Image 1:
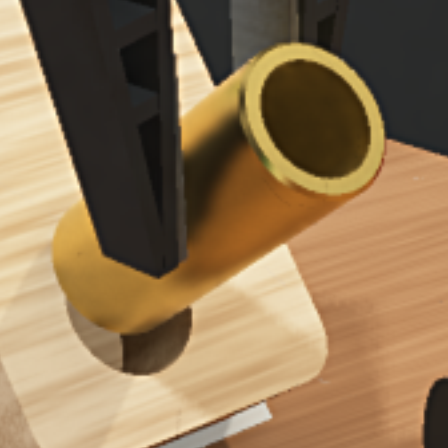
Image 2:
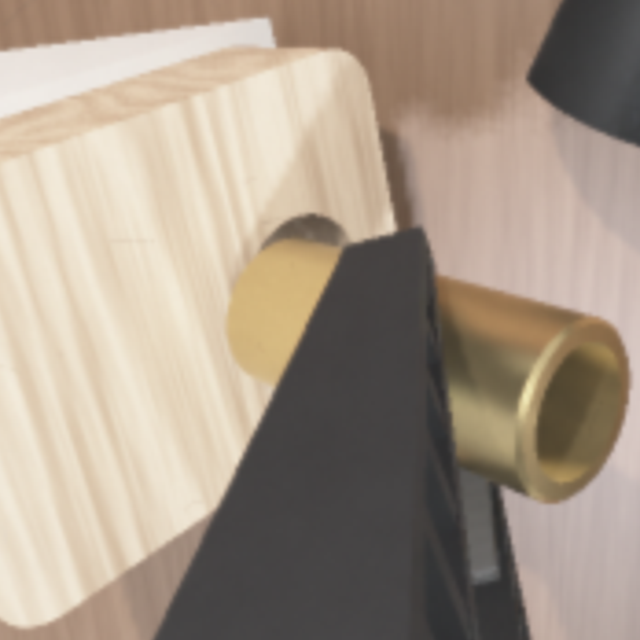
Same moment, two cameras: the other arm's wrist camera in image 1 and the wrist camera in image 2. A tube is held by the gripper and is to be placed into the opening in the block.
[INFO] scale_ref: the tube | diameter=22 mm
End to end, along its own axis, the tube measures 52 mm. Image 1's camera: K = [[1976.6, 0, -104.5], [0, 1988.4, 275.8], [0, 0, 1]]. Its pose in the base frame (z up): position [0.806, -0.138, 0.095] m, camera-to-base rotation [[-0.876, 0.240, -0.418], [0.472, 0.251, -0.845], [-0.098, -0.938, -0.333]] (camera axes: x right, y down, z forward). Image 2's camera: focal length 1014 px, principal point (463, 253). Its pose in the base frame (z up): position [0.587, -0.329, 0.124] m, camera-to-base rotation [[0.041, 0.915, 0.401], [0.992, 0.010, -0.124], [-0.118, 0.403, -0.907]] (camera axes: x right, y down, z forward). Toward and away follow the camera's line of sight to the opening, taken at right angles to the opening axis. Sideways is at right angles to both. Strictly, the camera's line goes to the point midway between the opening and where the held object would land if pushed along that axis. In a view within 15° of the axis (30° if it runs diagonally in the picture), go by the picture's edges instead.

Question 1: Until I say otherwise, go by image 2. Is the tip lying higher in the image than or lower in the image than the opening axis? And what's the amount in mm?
4.2 mm lower

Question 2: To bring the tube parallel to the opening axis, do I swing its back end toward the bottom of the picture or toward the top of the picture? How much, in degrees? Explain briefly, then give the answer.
Tip at (289, 311)
50 mm back along its center line: (563, 406)
If it were straight, that would be at (571, 390)
The difference has a component of 17.4 px toward the bottom of the picture
At about 8.71 px/mm, that's 17.4 / 8.71 = 2.0 mm
Its back end leans asin(2.0 / 50) = 2° that way, so its tip points toward the top of the picture
=> 2° up

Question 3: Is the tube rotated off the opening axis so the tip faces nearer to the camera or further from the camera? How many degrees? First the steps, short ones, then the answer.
If it were straight, the tube would be seen about 42° from end-on
It's seen about 41° from end-on
Its back end leans 42 - 41 = 1° nearer to the camera, so its tip points further from the camera
=> 1° further

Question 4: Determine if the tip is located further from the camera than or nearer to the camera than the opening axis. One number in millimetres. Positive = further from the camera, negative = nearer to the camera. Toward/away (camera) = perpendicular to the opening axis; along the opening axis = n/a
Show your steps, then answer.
Image 2: tip at (289, 311), opening at (305, 286)
Image 1: tip at (117, 264), opening at (129, 304)
Let g be the gap along the axis, d the offset away from image 2's camera, and s the offset downward in image 2
s ≈ 4.2 mm
In image 2 it looks -1.4 mm out along the axis: 0.68 g + 0.73 d - 0.01 s = -1.4
In image 1 it looks 1.6 mm out along the axis: 0.6 g - 0.57 d - 0.57 s = 1.6
Solving: g = 2.6 mm, d = -4.3 mm
=> -4.3

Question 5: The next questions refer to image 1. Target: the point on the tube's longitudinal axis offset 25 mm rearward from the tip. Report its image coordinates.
(204, 200)

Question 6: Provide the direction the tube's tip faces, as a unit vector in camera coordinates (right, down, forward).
[-0.38, 0.35, 0.86]

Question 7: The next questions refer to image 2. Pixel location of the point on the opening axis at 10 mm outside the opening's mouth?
(351, 297)

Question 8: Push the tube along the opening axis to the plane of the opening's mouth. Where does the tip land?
(277, 308)

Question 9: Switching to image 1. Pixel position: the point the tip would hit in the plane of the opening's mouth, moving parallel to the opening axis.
(108, 269)
